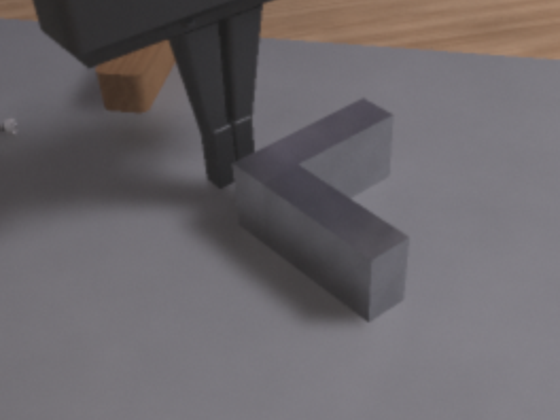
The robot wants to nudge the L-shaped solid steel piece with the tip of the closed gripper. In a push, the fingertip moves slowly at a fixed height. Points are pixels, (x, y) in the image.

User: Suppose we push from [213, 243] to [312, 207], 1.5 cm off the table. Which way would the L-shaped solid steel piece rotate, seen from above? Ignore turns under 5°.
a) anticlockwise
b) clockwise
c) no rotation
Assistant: c
